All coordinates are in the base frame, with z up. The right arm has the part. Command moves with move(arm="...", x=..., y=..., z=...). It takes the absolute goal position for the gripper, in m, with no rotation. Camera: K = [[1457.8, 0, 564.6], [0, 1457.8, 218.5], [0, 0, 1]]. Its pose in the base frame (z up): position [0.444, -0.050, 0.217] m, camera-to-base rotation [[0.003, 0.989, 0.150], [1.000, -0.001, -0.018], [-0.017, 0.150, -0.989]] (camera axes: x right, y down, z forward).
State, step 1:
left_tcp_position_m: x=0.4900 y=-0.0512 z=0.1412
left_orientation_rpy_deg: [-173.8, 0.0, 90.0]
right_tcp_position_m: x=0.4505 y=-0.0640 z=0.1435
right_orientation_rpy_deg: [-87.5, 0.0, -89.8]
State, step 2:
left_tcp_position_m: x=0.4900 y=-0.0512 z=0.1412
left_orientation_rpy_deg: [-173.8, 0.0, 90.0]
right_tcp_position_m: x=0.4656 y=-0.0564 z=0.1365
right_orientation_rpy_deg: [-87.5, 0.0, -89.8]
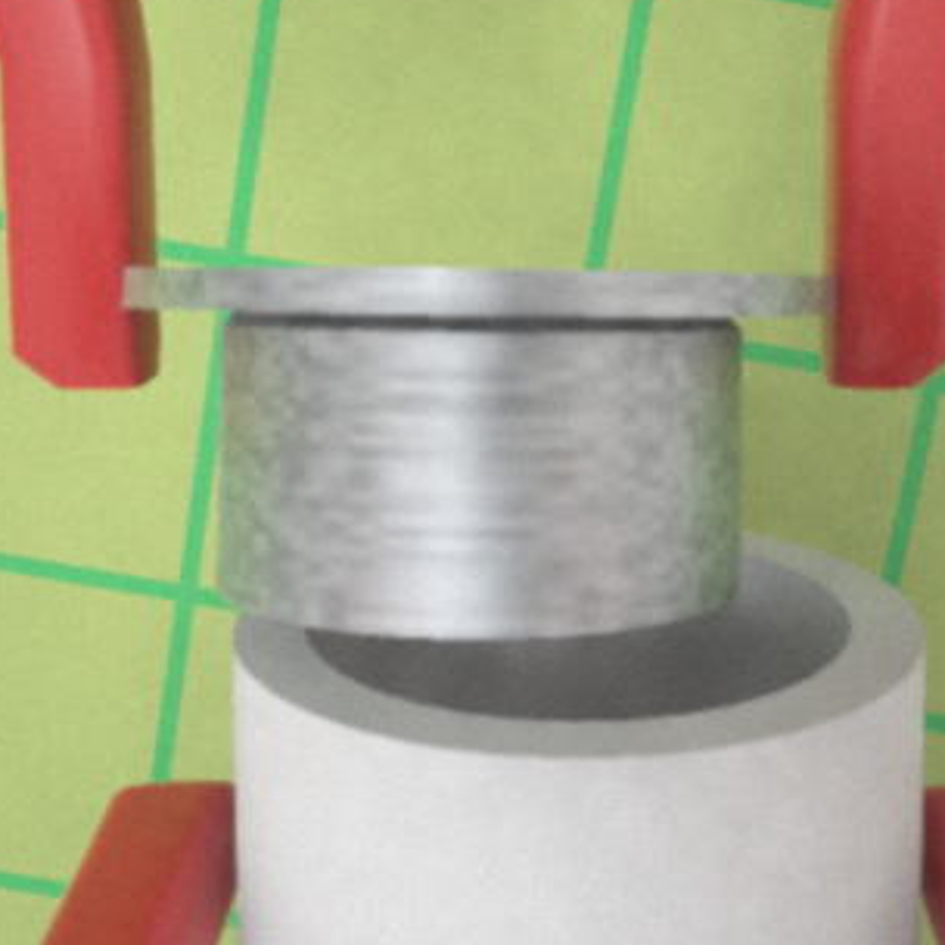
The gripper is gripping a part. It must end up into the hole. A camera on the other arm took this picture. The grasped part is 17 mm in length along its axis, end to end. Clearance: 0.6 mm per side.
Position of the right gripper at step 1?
x=0.4505 y=-0.0640 z=0.1435
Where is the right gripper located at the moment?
x=0.4656 y=-0.0564 z=0.1365
